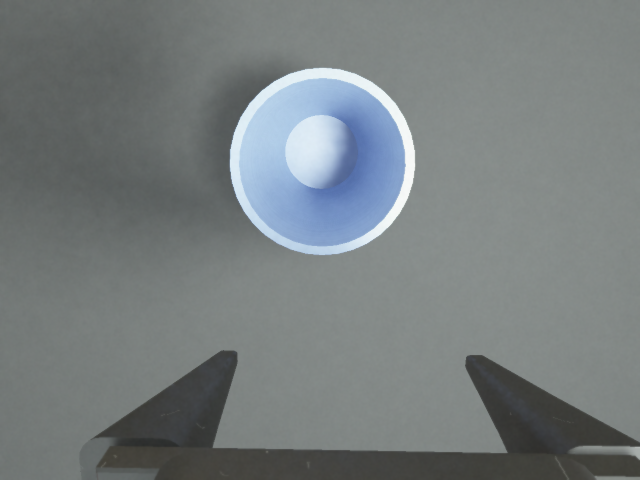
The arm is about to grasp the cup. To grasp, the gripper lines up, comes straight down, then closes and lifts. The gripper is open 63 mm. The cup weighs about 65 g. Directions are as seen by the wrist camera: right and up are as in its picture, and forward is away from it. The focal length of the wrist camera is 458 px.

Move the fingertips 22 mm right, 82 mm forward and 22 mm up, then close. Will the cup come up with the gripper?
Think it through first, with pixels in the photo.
Open fingertips: (318, 263) and (456, 266)
Their height above the table: 81 mm
Way in: clear.
Between the pads: nothing. They close 8 mm to the side of it.
Answer: No

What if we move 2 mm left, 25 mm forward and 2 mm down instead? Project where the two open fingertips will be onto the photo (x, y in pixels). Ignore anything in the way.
(244, 344) and (434, 348)

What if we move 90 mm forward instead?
(271, 308) and (405, 311)

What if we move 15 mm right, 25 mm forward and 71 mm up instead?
(296, 123) and (487, 127)

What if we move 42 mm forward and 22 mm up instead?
(258, 268) and (429, 271)

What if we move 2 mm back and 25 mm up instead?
(236, 266) and (467, 270)

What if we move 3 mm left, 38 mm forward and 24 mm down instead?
(248, 397) and (424, 401)

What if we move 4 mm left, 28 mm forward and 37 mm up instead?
(239, 226) and (426, 230)
